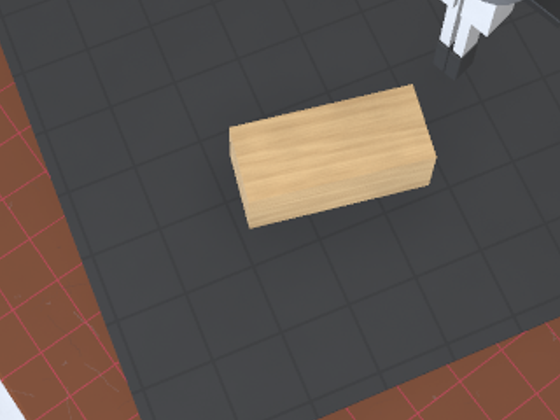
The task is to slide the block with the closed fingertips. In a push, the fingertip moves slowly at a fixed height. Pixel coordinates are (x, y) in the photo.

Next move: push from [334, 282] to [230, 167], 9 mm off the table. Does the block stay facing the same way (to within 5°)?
No.
